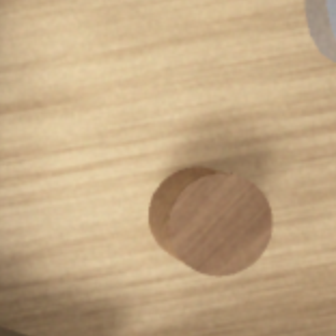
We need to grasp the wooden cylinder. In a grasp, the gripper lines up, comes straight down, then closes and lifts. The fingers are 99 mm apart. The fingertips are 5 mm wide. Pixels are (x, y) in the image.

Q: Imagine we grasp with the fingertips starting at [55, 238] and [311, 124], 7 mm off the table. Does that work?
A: No.
